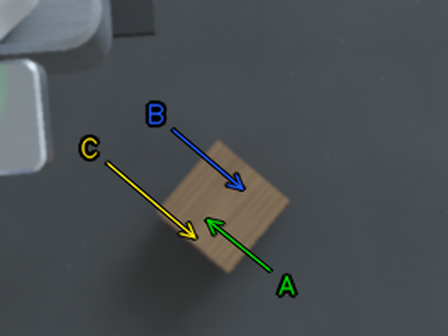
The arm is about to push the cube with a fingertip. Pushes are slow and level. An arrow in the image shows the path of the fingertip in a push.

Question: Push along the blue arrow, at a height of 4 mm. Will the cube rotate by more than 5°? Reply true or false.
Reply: true
